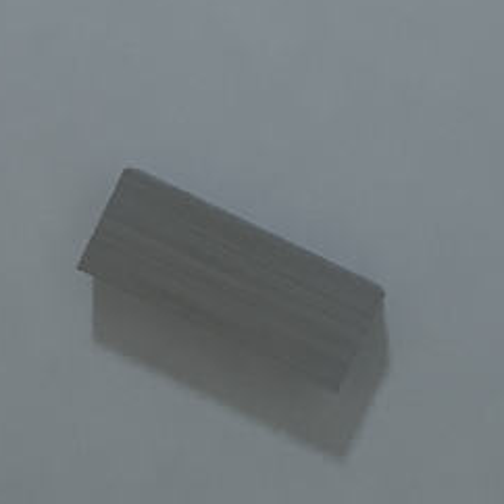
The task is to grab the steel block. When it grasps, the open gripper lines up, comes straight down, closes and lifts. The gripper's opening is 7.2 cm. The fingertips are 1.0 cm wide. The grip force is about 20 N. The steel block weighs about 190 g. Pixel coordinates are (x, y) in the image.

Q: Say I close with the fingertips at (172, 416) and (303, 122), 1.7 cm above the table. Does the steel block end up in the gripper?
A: No.
